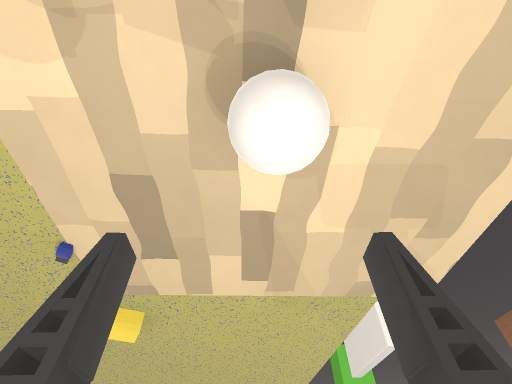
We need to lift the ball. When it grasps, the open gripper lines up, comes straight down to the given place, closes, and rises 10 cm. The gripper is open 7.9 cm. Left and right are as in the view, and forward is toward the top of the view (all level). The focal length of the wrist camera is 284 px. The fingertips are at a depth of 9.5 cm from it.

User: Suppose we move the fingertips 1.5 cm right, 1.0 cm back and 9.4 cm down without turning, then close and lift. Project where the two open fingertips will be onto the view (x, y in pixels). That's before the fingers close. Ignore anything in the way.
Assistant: (211, 129) and (341, 130)

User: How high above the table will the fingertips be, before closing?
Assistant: 3.6 cm

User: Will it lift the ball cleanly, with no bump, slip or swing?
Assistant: Yes
